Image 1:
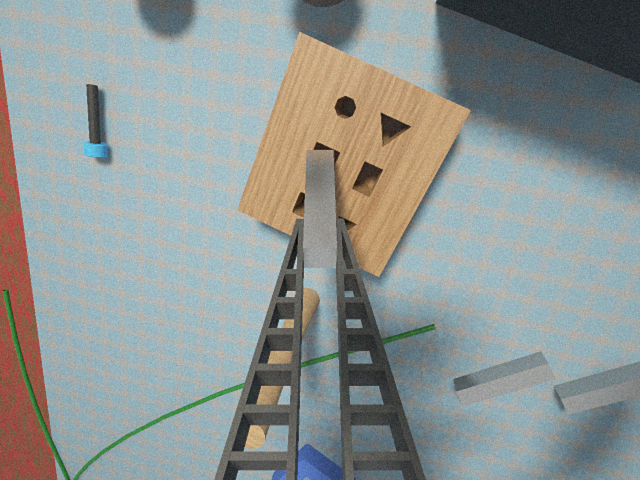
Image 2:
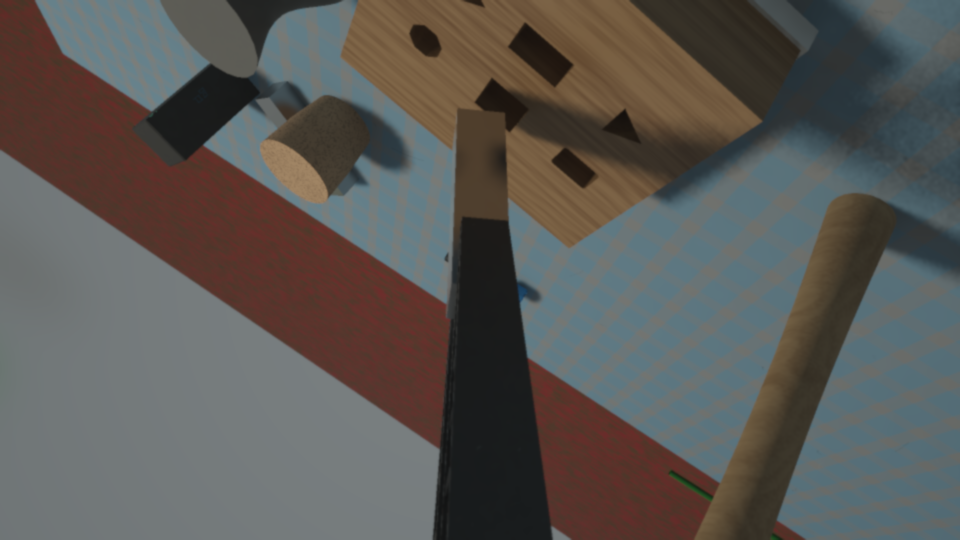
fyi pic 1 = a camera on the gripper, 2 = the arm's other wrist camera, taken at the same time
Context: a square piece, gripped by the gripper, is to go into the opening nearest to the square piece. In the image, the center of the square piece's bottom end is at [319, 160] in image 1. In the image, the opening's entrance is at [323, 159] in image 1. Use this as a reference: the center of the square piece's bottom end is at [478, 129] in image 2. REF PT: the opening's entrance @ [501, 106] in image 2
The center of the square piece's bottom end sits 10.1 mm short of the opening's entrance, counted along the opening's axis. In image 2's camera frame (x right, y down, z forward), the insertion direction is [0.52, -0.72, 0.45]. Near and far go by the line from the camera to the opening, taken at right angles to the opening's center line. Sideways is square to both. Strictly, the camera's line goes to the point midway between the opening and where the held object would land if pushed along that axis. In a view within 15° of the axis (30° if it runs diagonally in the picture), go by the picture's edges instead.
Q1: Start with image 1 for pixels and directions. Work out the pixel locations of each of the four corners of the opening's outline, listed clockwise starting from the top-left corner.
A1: [316, 141], [340, 152], [330, 176], [306, 165]

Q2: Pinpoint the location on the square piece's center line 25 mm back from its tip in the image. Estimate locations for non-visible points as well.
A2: [319, 200]

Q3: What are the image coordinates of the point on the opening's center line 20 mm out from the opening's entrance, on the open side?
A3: [315, 165]

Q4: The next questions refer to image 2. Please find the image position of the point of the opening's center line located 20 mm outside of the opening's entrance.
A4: [459, 156]

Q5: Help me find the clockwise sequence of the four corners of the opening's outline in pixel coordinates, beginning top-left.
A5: [491, 77], [529, 109], [509, 132], [474, 102]

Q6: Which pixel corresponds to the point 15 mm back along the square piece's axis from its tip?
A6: [478, 170]

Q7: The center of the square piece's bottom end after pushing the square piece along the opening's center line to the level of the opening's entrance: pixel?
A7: [498, 104]

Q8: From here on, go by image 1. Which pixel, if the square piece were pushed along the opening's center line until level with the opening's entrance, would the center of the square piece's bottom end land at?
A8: [323, 157]

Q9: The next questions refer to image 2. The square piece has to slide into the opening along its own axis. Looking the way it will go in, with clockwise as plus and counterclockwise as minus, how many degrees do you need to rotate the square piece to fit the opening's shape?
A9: +20.4°

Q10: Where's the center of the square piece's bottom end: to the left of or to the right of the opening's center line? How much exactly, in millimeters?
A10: 0.7 mm left

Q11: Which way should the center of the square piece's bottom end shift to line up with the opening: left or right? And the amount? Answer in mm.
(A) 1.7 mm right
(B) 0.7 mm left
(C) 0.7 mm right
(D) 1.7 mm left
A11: C

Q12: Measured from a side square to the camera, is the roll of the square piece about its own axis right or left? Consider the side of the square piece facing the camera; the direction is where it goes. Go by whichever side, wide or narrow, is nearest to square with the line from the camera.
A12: Right

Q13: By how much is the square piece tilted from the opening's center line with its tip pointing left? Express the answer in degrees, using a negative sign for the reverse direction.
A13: +24.0

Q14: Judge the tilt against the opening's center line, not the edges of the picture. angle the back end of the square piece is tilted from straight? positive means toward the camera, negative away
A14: +22.5°
